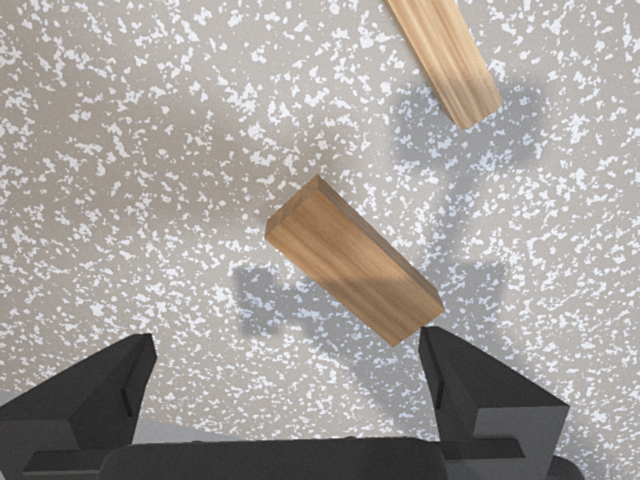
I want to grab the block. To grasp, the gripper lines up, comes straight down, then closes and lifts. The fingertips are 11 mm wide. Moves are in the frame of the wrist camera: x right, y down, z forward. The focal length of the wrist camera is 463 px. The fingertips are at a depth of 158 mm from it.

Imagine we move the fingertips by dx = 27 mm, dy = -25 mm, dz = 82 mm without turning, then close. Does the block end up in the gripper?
Yes

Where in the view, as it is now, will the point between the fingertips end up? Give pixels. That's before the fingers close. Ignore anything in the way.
(349, 258)

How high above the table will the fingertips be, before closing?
10 mm

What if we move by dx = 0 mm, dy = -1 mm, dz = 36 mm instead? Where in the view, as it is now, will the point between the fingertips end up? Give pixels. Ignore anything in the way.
(293, 320)

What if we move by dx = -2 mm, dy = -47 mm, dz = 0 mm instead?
(282, 202)

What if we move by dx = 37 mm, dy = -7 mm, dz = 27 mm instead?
(383, 310)
